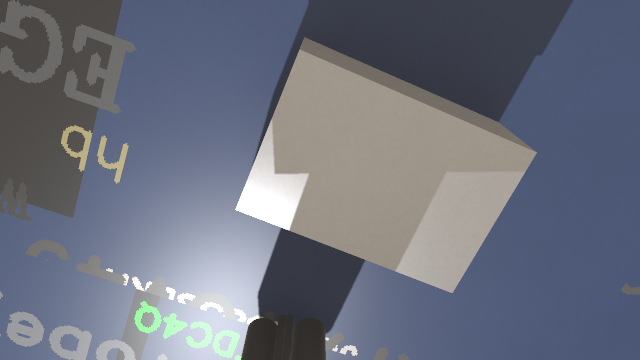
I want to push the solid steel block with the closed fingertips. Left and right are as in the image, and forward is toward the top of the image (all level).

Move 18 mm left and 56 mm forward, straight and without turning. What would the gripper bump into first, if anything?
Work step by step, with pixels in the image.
Path of the gripper's tip: (287, 340) to (195, 113)
Height above the table: 6 mm to 6 mm
After 36 mm, a finger hits the solid steel block at (263, 186).
Answer: The solid steel block
